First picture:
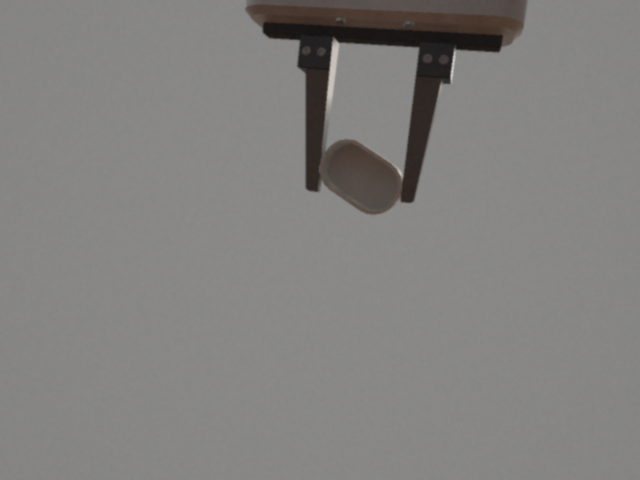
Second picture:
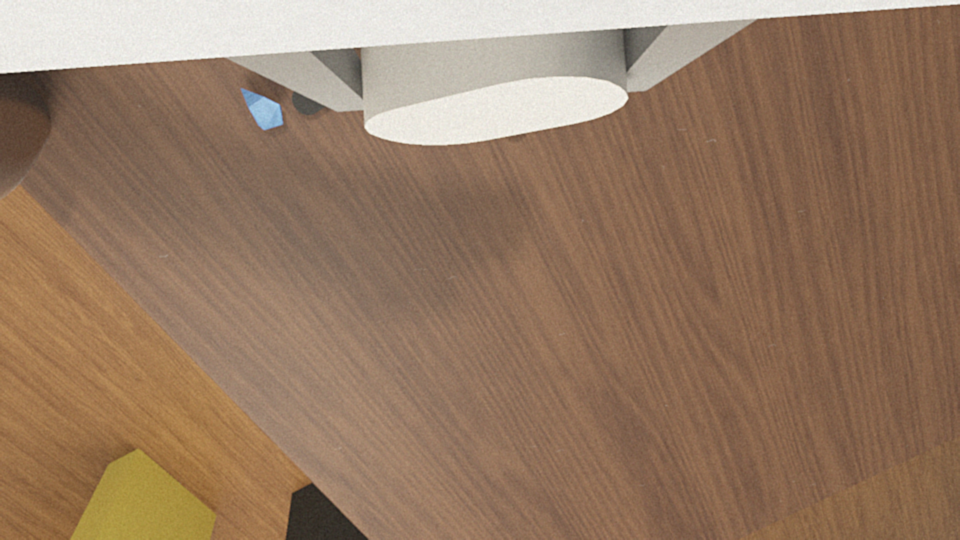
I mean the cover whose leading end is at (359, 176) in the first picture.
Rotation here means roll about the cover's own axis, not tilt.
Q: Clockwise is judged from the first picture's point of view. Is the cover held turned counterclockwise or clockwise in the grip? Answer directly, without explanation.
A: Clockwise
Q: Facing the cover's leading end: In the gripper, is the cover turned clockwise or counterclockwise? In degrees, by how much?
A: Clockwise, 27°
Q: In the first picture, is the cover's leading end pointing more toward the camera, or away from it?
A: Toward
